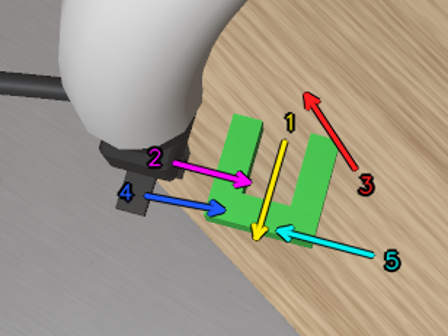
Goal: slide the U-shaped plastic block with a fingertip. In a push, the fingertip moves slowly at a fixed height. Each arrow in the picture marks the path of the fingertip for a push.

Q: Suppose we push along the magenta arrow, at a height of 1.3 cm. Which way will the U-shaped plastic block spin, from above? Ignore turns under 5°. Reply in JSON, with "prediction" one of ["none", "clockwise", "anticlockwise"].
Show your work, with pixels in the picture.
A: The push goes from [174, 163] to [248, 182].
In the picture, it goes mostly right.
The center of mass is at [270, 187].
The push's line passes through the center of mass.
Pushing right, through the center of mass, slides it with almost no turn.
Answer: {"prediction": "none"}
